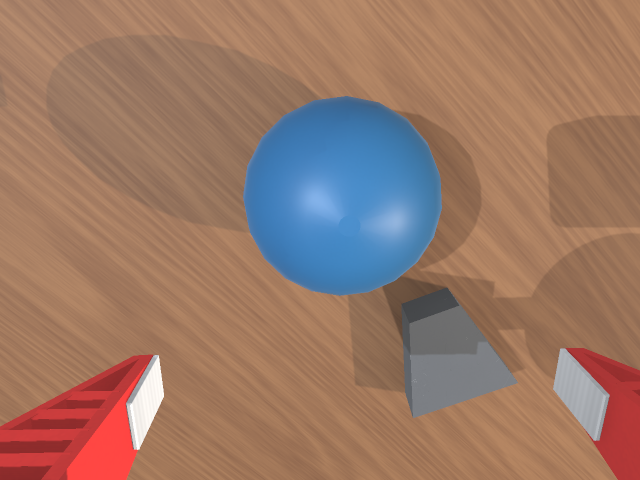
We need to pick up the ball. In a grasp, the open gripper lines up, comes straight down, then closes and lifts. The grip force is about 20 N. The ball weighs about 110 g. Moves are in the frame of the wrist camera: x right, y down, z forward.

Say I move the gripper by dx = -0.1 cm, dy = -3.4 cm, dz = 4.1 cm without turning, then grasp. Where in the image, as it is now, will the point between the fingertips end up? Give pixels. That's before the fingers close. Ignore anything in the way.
(343, 220)

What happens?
It slips out of the fingers as they lift.
